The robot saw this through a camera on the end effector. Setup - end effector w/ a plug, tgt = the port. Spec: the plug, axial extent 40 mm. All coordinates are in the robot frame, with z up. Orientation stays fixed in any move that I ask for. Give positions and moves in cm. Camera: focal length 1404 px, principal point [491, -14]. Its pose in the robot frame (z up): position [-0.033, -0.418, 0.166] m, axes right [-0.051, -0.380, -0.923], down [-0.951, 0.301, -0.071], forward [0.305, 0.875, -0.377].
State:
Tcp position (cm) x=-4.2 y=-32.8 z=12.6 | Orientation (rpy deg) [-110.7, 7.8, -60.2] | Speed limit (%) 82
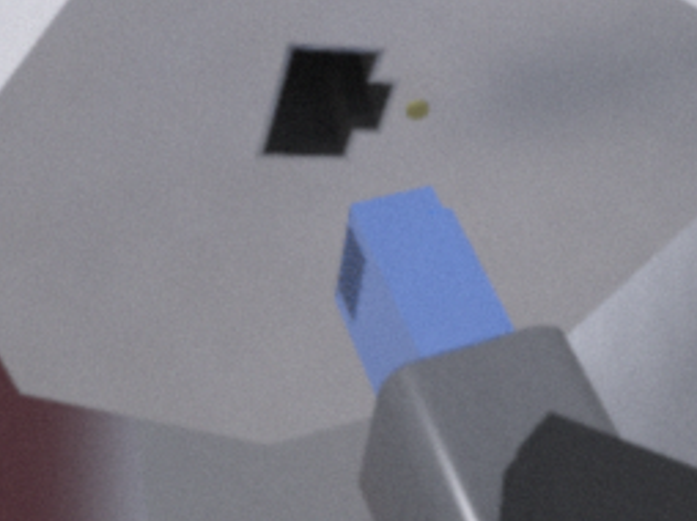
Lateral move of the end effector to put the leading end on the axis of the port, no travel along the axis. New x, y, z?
x=-4.1 y=-33.0 z=12.9
